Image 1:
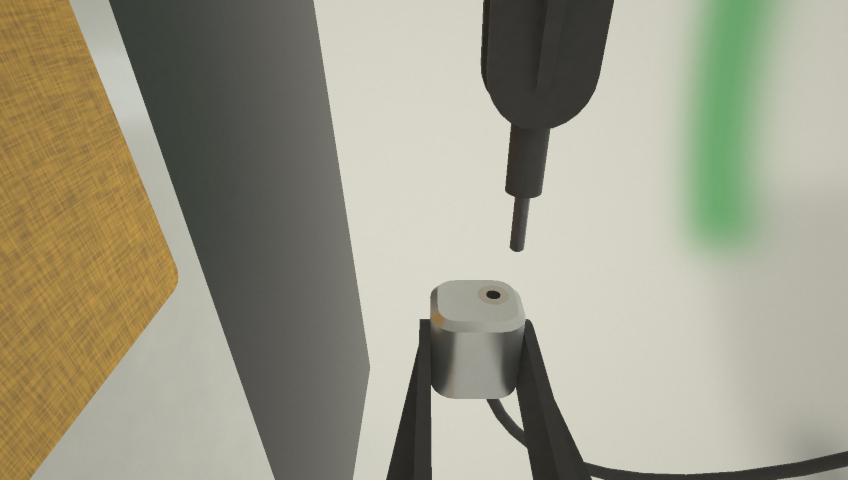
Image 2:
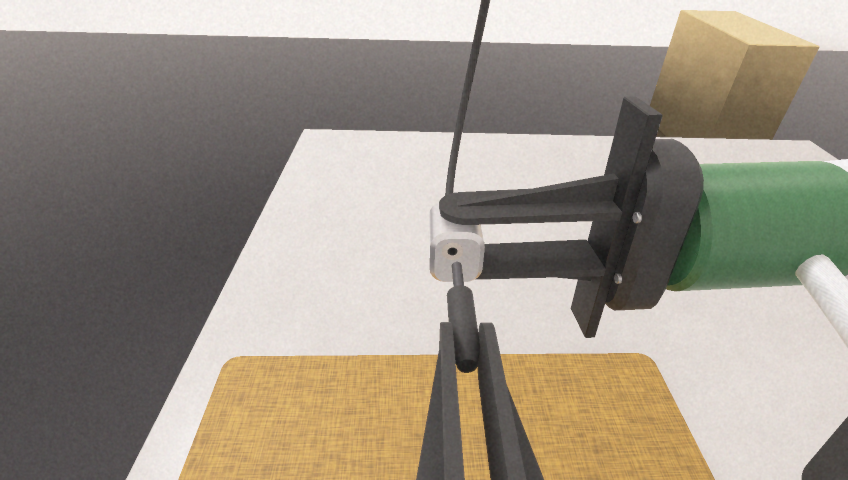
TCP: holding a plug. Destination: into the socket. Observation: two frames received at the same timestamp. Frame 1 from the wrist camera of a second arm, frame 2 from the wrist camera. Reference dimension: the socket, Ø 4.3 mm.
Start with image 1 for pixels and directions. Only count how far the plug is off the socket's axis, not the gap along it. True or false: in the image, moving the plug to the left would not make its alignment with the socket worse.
True
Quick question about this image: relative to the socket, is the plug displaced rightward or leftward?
It's displaced rightward.
